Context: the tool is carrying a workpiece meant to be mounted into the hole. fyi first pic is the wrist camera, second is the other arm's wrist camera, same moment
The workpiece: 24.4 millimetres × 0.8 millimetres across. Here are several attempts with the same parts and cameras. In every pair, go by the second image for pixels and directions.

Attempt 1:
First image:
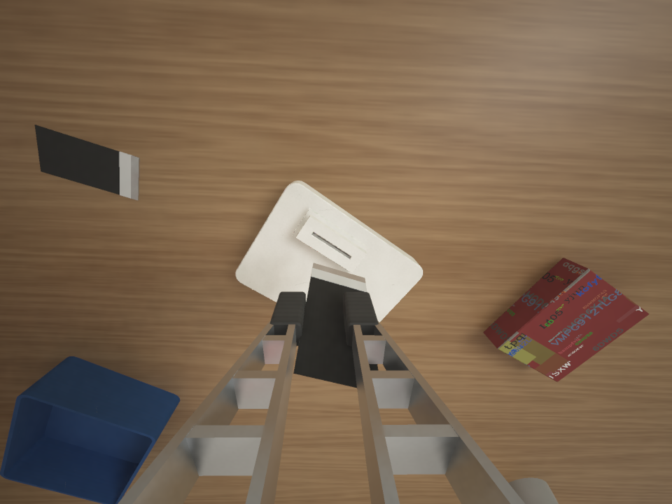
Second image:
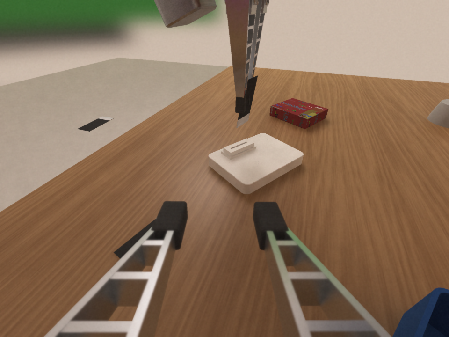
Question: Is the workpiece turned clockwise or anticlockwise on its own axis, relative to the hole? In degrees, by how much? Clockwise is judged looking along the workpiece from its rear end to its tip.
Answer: 16° anticlockwise
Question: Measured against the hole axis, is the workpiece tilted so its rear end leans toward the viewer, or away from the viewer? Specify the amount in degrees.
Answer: 5° toward
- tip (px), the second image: (242, 124)
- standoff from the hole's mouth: 26.5 mm

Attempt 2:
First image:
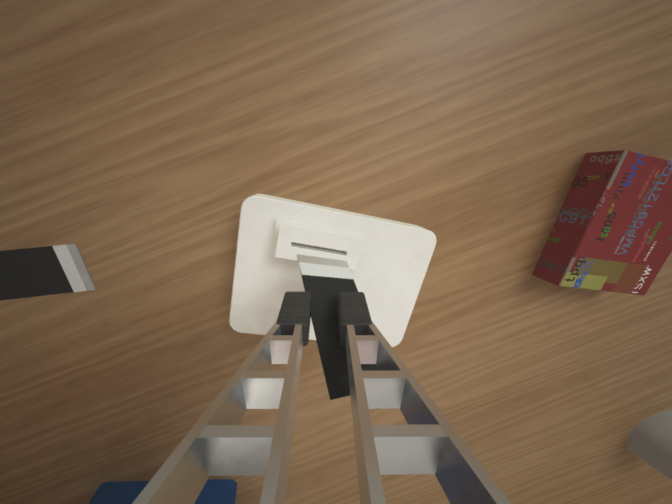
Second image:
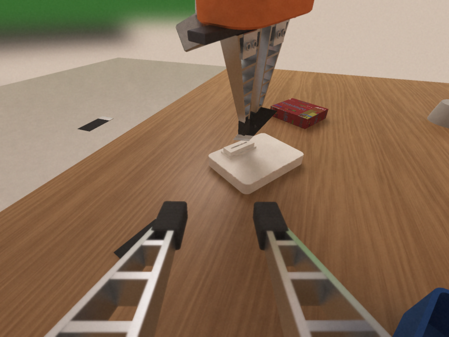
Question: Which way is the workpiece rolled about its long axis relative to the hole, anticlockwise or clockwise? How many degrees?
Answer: 11° clockwise
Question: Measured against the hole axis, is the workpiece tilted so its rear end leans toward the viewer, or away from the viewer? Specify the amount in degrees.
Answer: 12° toward
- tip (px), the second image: (241, 140)
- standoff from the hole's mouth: 7.0 mm

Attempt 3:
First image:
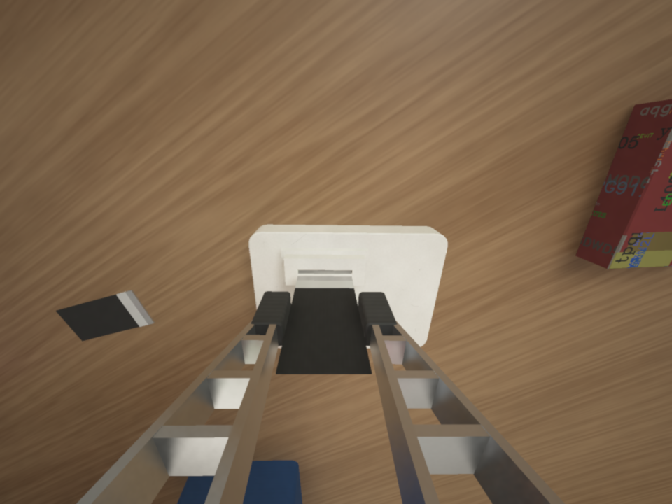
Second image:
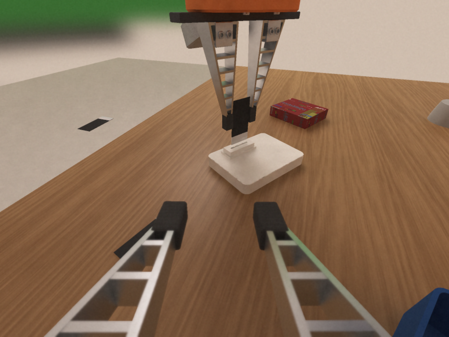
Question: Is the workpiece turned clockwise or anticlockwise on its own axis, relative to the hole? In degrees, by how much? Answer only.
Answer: 0°
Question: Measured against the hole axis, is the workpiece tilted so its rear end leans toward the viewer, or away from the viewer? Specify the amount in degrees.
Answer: 0°
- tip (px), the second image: (239, 141)
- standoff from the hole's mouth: 4.6 mm

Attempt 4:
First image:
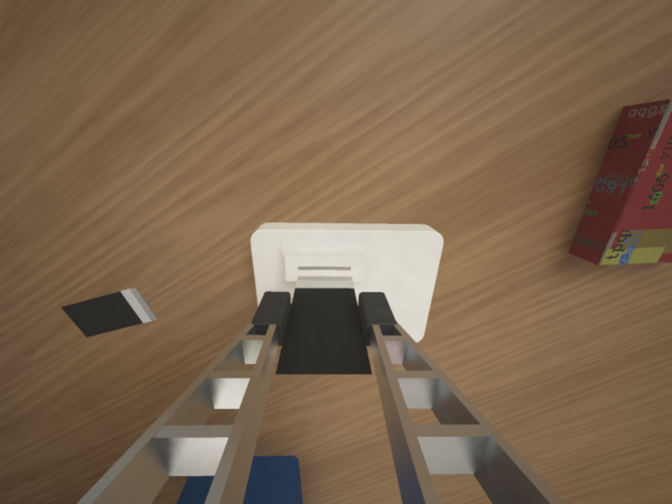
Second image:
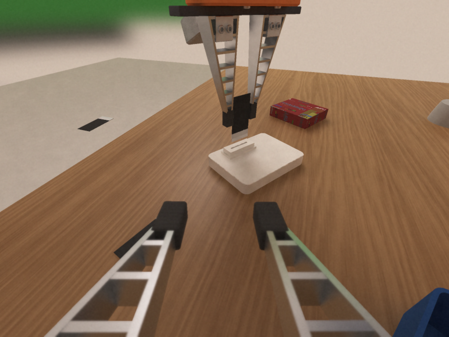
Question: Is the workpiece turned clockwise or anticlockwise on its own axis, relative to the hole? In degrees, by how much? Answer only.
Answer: 0°
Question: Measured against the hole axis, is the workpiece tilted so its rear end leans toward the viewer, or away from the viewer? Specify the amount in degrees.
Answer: 0°
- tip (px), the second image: (239, 138)
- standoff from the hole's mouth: 8.4 mm

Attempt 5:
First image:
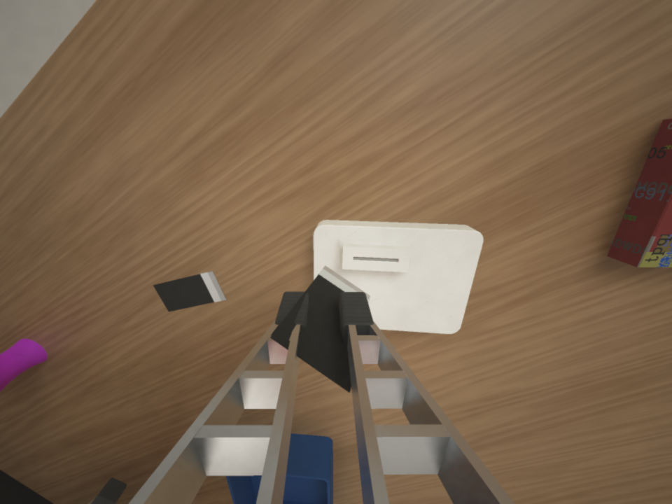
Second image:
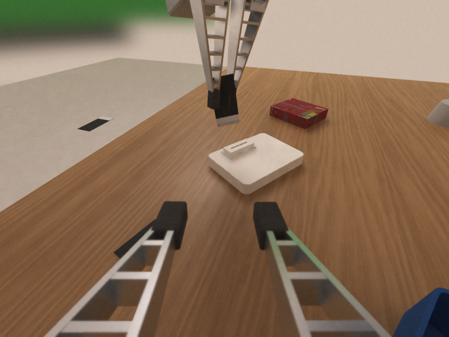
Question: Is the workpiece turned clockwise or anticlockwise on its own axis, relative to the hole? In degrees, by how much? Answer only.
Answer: 30° clockwise
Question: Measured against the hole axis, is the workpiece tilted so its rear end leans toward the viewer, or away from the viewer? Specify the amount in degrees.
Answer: 5° toward
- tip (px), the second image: (228, 124)
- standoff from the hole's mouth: 30.6 mm
